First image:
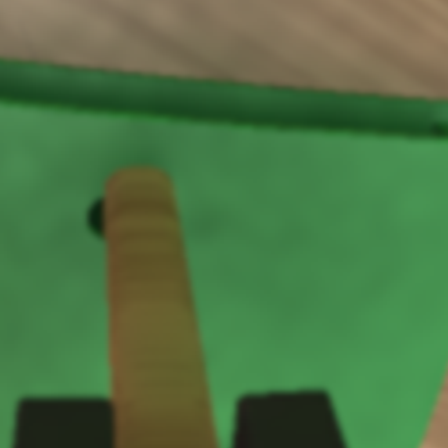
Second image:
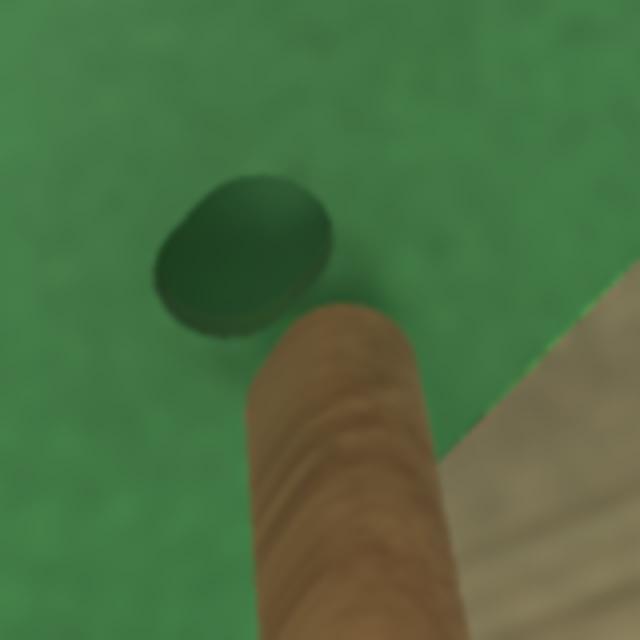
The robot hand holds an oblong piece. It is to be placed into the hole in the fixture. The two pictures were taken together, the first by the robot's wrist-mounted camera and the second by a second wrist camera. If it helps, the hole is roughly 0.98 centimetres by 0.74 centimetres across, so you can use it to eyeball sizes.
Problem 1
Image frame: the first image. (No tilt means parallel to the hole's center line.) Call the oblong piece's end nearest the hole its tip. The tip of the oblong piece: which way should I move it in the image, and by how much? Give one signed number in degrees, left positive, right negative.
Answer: 5°
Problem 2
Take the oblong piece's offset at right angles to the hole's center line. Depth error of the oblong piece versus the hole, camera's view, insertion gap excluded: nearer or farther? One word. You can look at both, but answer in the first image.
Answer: nearer
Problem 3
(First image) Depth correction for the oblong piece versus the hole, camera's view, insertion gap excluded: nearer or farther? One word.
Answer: farther
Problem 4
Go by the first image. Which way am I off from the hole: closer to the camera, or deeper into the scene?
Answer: Closer to the camera.
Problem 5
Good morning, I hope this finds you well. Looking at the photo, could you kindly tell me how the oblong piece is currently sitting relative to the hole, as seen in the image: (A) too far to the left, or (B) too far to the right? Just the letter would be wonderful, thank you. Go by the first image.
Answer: B
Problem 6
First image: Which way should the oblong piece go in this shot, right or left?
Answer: It should go left.
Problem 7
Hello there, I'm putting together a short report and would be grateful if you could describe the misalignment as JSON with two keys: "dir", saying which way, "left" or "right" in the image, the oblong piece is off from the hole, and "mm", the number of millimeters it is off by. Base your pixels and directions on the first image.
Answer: {"dir": "right", "mm": 3.6}
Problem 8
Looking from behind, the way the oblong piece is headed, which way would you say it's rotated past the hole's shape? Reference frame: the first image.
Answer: Counterclockwise.
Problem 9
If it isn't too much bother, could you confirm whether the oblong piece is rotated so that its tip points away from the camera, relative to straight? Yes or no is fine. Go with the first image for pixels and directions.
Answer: No
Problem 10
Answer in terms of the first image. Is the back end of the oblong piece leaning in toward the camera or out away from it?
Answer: away
